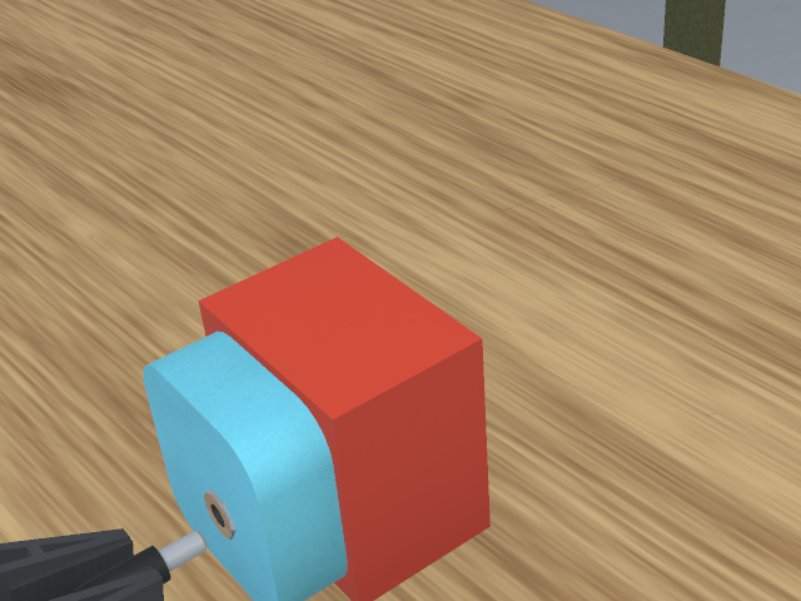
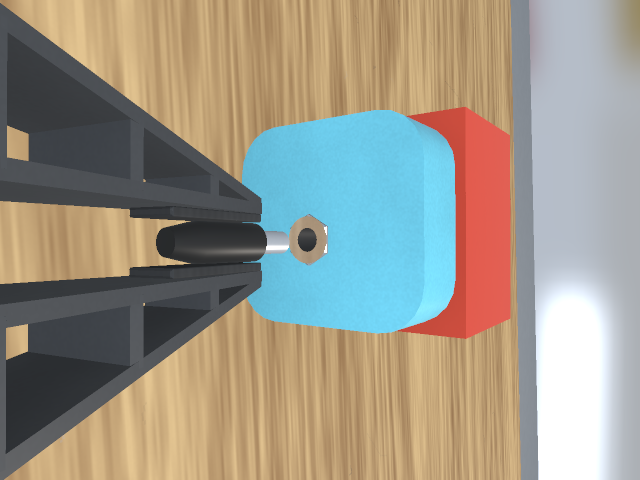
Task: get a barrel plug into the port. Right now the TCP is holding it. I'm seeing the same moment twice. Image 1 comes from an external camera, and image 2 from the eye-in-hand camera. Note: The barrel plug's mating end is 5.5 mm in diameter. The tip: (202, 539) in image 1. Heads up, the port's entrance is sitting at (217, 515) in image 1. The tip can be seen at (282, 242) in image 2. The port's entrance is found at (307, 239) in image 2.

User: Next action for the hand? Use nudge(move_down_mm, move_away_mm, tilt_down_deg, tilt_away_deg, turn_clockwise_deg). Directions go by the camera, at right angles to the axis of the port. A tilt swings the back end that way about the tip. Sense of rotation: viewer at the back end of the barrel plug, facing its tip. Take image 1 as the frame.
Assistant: nudge(-3.1, -2.3, 0, 0, 0)
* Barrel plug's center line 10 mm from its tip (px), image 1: (164, 560)
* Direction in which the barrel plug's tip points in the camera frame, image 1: [0.79, -0.41, 0.45]
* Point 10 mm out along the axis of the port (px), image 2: (281, 239)
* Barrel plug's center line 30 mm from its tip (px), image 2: (187, 242)
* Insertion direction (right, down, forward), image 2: [0.58, 0.01, 0.82]
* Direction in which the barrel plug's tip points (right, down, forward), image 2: [0.58, 0.01, 0.82]
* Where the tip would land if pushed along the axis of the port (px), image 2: (295, 242)
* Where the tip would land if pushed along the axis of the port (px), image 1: (221, 528)
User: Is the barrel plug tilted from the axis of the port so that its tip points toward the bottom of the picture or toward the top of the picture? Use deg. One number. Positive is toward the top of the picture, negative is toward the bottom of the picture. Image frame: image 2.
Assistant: 0
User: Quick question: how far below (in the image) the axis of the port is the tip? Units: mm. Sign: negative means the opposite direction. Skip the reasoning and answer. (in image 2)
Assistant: 1
